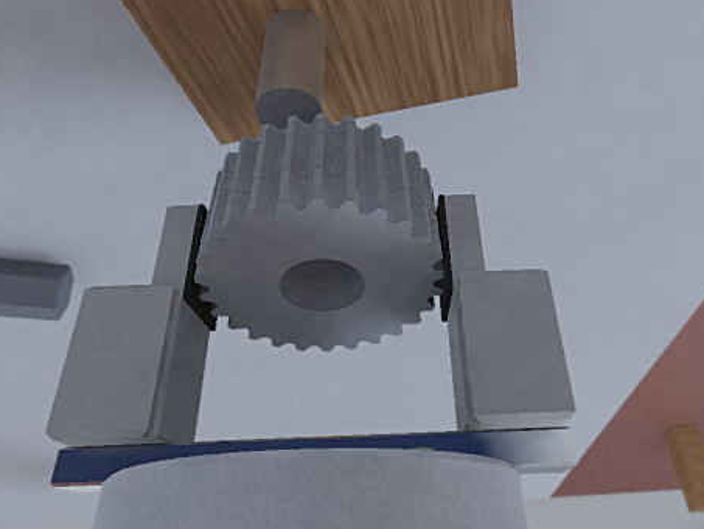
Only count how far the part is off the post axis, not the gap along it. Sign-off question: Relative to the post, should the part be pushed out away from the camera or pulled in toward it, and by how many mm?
In toward the camera, 17.9 mm
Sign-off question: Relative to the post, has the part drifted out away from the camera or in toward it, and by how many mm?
Out away from the camera, 17.9 mm
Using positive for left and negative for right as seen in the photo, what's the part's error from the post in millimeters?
-9.1 mm
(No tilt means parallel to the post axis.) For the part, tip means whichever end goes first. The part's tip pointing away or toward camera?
away
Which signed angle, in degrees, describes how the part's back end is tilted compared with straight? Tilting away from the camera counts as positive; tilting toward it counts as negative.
-8°
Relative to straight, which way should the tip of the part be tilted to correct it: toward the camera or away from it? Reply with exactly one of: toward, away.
toward
